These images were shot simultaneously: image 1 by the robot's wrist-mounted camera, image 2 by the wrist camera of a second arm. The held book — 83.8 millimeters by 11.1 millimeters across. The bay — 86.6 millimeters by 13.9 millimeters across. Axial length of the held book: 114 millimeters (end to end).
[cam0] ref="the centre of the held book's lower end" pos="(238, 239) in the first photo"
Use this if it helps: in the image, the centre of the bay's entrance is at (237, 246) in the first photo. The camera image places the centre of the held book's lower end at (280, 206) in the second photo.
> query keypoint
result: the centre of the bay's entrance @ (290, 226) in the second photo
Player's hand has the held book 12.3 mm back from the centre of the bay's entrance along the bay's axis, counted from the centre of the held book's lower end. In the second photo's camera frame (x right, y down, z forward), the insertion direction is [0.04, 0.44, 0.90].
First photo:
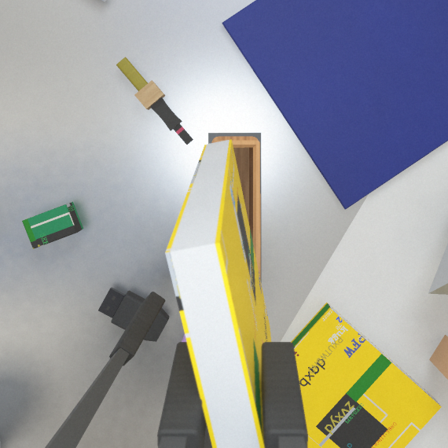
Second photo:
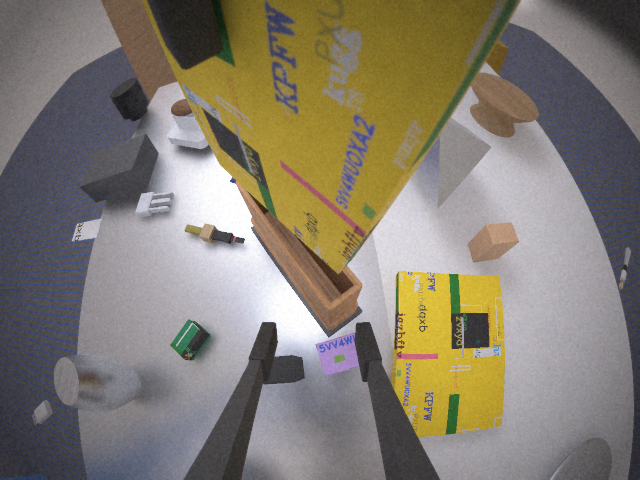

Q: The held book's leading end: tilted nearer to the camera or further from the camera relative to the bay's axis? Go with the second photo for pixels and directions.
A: further
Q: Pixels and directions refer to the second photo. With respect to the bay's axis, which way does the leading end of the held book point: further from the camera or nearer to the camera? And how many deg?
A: further, 11°
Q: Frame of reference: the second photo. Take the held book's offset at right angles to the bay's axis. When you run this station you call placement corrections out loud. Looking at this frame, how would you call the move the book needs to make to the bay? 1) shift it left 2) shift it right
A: 2
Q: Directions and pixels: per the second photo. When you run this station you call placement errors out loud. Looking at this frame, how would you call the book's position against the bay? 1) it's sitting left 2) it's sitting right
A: 1
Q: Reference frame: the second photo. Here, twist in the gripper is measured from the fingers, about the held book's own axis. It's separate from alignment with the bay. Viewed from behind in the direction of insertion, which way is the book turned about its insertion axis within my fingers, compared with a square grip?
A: Anticlockwise
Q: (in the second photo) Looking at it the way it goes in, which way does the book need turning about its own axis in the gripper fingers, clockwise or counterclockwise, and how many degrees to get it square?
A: 11° clockwise
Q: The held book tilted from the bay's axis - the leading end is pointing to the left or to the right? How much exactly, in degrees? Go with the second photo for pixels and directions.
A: left, 1°
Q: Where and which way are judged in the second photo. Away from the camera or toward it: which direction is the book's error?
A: Away from the camera.
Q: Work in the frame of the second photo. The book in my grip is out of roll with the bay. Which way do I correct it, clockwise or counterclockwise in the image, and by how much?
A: Clockwise, by 11°.
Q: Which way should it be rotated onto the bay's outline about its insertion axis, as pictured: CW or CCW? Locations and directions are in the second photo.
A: CW
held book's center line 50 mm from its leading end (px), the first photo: (237, 293)
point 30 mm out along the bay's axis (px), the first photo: (239, 261)
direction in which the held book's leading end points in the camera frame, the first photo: [0.00, -0.22, 0.97]
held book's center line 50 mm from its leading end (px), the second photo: (266, 143)
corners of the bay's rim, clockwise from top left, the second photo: (241, 182), (260, 170), (354, 284), (330, 302)
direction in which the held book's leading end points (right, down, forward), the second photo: [-0.04, 0.28, 0.96]
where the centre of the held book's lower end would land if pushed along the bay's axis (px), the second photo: (284, 219)
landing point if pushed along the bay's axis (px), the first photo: (237, 234)
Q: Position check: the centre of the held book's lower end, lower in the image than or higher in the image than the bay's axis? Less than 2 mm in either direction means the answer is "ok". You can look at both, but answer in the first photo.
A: higher
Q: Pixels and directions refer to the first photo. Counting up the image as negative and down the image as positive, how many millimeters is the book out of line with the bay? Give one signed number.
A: -5.4 mm
